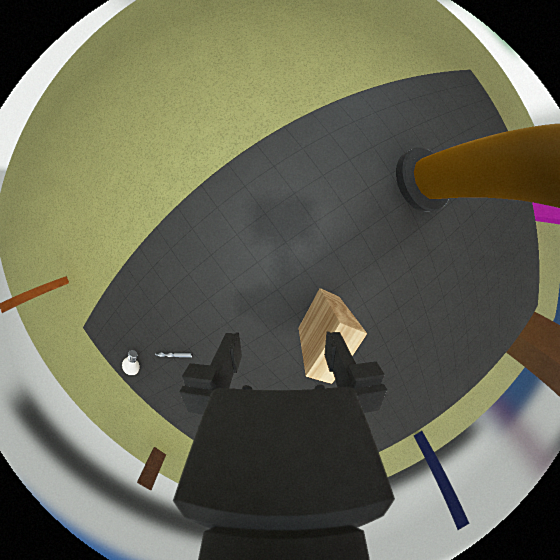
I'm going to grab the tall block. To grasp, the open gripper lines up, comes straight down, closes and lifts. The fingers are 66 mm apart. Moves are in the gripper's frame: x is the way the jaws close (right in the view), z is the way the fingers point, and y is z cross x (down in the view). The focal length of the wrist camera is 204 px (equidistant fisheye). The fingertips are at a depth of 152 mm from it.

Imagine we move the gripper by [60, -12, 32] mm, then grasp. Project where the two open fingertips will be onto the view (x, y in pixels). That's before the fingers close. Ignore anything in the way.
[313, 313] and [379, 310]

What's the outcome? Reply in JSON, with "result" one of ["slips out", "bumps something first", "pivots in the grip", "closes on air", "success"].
{"result": "slips out"}
